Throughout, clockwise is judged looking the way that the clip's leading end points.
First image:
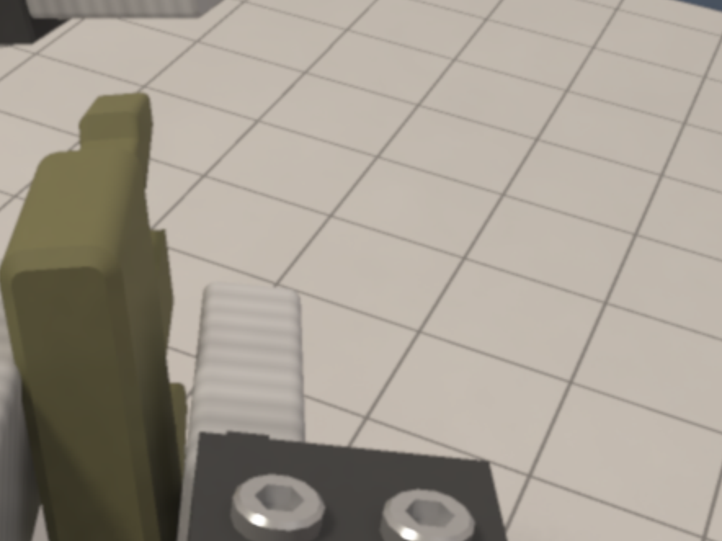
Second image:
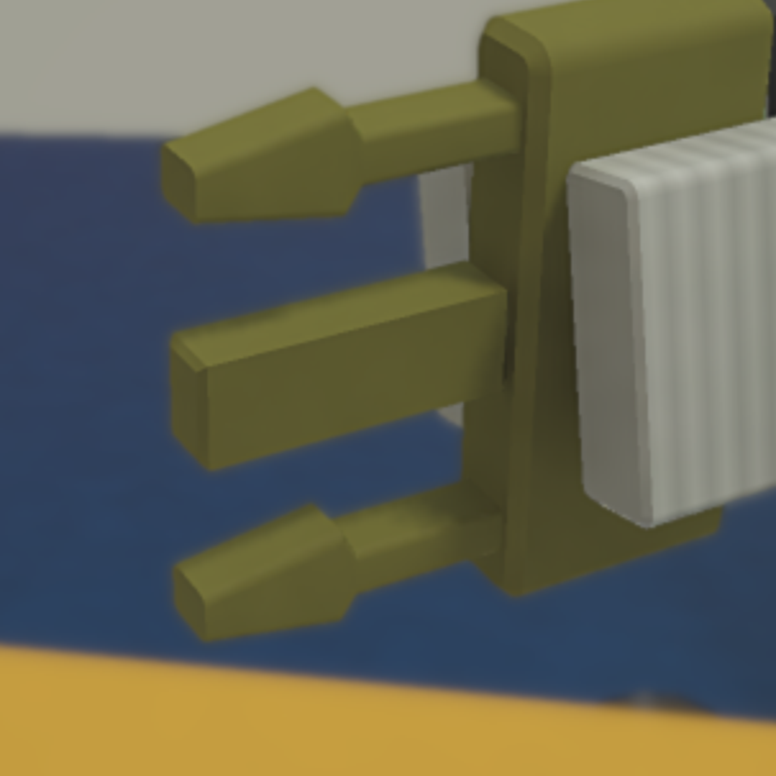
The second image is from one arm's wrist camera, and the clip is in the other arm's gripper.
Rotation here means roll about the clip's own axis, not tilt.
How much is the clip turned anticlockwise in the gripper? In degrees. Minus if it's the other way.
11
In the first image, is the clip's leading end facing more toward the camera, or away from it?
away
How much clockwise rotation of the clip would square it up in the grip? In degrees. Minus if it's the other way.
11
